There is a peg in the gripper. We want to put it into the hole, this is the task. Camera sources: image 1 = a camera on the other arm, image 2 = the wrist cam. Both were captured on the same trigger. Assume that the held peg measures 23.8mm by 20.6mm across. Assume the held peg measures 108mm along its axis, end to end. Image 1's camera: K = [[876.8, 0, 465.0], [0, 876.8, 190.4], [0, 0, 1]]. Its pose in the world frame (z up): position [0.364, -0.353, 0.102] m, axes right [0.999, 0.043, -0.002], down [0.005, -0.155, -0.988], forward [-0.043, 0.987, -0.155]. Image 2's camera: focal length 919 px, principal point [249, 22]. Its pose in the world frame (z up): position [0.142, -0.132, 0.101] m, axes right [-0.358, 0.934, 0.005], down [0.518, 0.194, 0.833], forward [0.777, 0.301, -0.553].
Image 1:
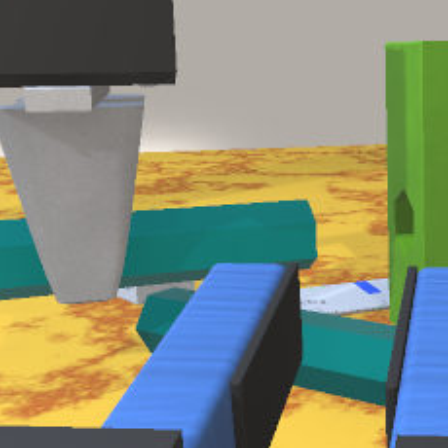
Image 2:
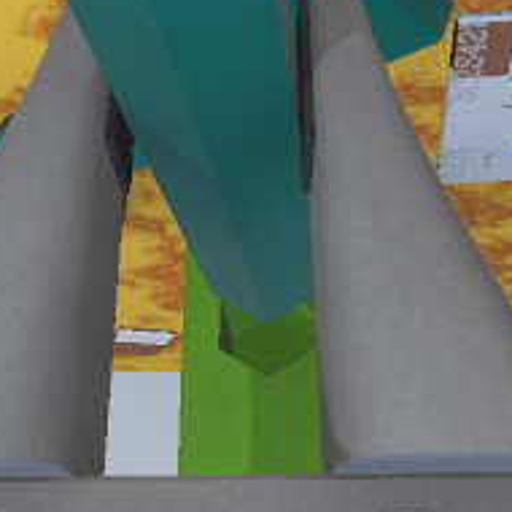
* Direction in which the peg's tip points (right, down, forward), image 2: [0.12, 0.54, 0.83]
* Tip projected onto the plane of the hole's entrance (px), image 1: [402, 226]
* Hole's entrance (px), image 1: [404, 223]
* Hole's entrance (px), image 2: [267, 319]
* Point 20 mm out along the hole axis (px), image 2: [262, 290]
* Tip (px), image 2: [267, 261]
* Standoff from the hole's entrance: 33 mm
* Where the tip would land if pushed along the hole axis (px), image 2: [274, 312]
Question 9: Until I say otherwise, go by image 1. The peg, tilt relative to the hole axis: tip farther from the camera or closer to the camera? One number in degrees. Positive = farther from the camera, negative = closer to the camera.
2.9
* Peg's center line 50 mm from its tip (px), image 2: [232, 146]
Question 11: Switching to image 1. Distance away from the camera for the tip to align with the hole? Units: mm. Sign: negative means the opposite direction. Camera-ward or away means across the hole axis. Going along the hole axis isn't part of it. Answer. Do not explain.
-2
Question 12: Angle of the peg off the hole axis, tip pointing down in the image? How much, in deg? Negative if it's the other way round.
-0.3
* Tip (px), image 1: [308, 234]
